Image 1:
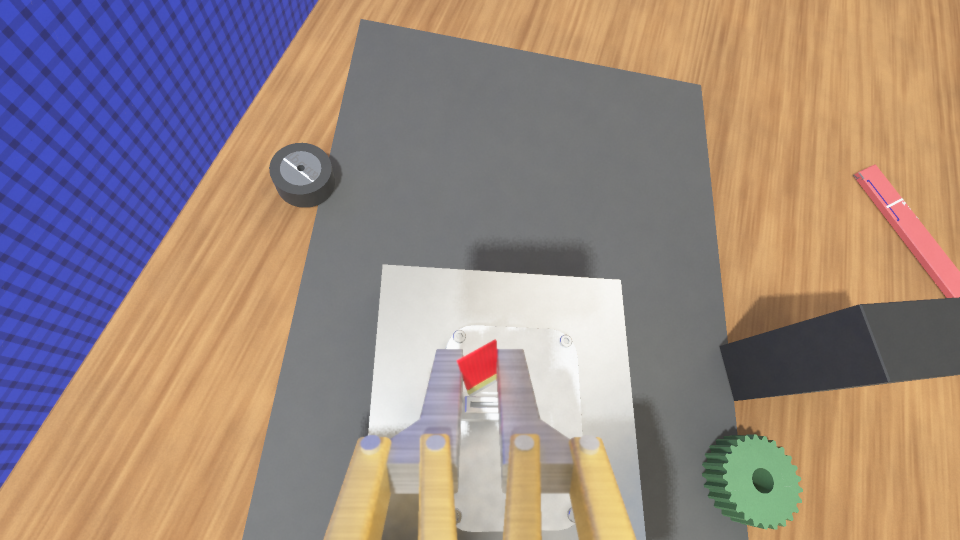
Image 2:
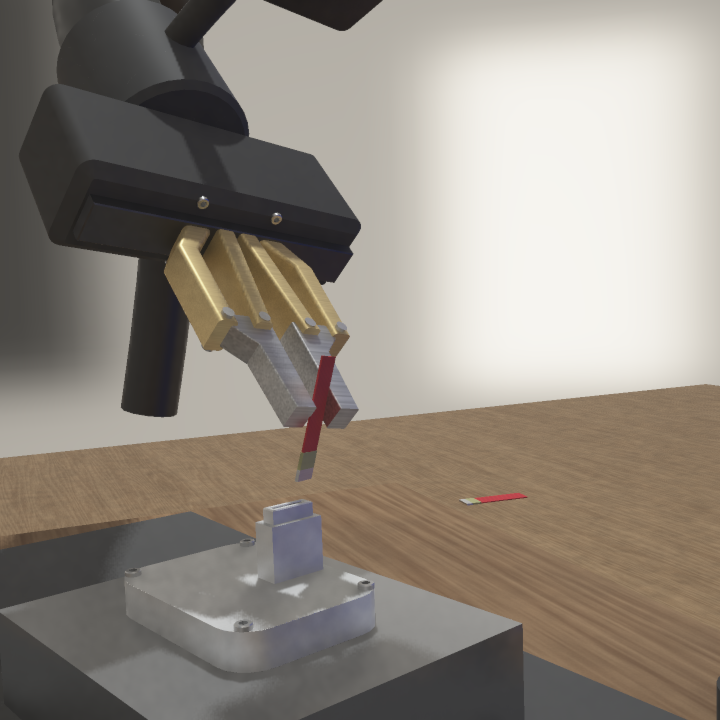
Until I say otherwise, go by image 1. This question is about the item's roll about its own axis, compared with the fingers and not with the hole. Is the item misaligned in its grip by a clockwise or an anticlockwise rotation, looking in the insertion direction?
Anticlockwise
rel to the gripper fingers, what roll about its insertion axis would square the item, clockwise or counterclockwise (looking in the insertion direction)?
clockwise
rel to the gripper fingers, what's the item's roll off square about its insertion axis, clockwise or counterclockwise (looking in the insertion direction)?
counterclockwise
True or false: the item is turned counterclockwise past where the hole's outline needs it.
True
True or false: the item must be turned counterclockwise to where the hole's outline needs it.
False
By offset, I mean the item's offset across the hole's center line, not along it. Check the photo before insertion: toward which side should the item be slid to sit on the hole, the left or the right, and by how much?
The right, 3.1 mm
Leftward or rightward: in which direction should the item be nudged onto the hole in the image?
Rightward
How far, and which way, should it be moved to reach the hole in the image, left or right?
3.1 mm right
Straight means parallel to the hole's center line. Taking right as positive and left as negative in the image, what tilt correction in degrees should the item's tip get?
-12°
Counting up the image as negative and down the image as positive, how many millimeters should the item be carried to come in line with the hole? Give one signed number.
+5.2 mm
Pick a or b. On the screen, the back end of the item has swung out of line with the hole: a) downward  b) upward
b
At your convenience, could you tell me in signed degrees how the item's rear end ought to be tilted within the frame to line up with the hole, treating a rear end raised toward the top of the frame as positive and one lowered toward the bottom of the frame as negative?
-7°
